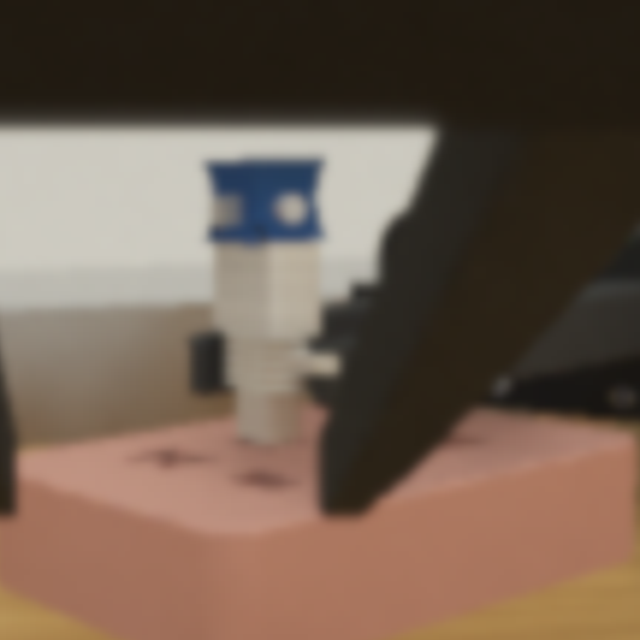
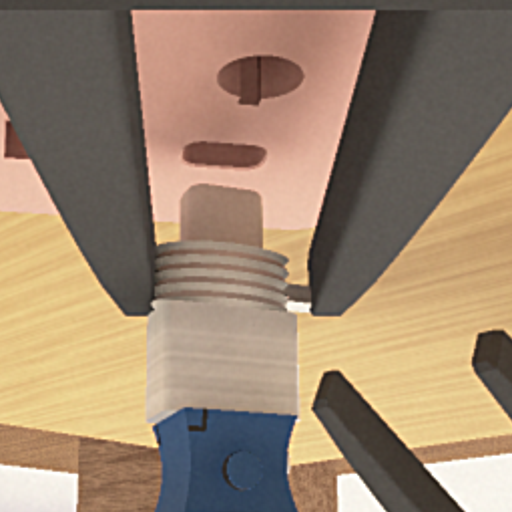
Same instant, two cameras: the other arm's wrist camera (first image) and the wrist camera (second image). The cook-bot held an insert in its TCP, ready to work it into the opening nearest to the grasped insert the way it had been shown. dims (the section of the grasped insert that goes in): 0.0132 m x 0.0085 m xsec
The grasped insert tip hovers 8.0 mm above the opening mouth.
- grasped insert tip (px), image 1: [267, 437]
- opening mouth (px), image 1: [265, 479]
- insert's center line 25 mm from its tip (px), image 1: [265, 308]
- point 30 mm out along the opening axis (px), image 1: [263, 325]
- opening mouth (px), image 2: [223, 156]
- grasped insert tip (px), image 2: [221, 196]
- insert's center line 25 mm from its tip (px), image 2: [222, 341]
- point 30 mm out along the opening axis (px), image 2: [225, 326]
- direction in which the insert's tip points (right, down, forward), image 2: [0.00, -0.95, 0.32]
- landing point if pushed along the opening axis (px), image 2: [220, 152]
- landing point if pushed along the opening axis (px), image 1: [268, 478]
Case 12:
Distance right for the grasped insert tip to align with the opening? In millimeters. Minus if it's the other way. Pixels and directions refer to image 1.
-0.6
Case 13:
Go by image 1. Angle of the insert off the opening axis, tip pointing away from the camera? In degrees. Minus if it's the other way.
0
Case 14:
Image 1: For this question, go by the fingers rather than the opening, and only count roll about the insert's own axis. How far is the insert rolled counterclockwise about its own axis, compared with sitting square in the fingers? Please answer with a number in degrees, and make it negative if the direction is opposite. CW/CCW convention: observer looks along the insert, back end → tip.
-20
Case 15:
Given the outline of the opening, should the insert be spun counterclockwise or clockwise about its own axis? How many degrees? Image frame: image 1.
10° counterclockwise
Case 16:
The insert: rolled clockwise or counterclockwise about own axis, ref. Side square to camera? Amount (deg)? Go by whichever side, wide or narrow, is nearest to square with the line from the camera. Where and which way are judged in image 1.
Can't tell exactly from this view: somewhere between 2° clockwise and 39° counterclockwise. I'd look again from closer, or from another side.
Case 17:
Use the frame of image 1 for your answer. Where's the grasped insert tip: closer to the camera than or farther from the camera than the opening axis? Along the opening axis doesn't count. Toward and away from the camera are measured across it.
farther
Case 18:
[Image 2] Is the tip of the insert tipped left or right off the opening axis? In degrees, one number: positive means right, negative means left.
0
